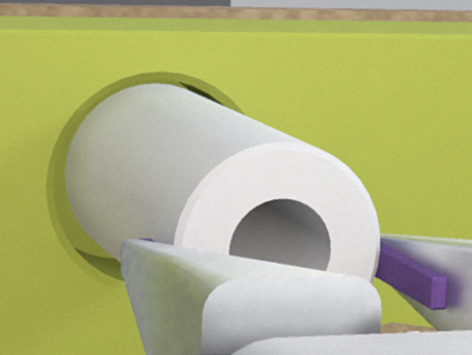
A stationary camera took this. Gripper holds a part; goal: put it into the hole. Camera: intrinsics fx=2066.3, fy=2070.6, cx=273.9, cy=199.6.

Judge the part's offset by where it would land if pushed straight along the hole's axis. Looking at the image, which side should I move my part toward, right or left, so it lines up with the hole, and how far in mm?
Right, 0.9 mm
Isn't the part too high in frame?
Yes
